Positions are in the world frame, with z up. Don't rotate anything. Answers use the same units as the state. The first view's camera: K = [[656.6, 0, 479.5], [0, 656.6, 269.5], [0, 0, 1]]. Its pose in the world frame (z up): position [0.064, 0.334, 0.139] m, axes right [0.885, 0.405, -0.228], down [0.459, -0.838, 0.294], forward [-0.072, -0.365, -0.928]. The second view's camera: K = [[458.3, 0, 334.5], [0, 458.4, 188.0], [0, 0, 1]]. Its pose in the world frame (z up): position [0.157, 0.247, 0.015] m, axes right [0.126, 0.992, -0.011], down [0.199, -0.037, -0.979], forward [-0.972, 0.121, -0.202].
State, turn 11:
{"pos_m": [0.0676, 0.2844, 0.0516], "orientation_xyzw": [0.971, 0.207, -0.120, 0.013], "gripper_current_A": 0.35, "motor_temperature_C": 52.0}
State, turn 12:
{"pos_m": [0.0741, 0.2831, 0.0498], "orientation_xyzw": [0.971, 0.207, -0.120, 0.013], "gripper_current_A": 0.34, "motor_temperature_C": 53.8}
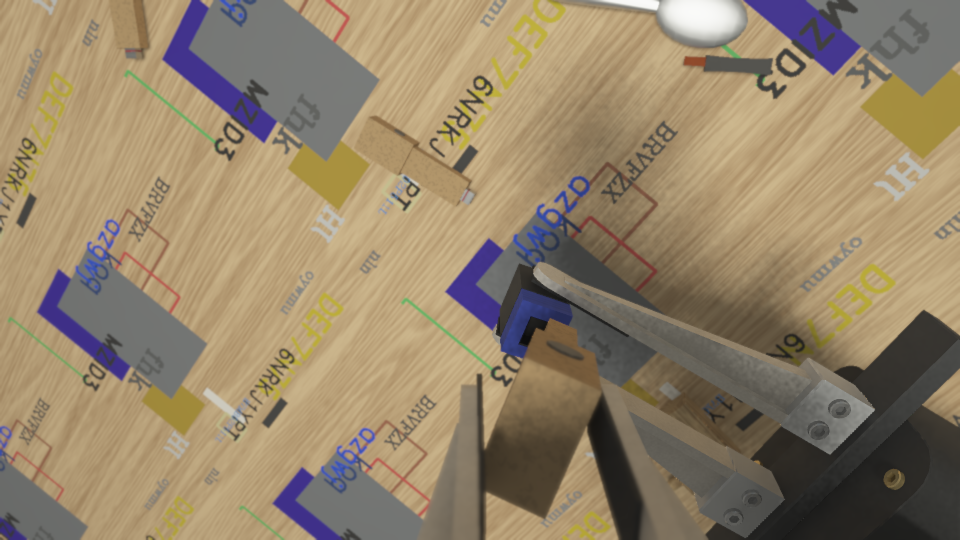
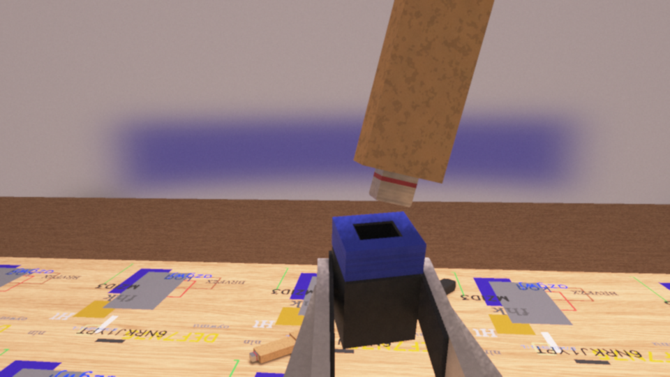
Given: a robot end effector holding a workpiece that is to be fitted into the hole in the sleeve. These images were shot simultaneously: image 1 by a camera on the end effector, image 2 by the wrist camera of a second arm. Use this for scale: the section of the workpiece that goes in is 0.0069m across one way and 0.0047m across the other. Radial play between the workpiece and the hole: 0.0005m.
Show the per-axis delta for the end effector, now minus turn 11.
[0.0065, -0.0013, -0.0018]
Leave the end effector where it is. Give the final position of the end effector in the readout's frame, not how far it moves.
[0.0741, 0.2831, 0.0498]
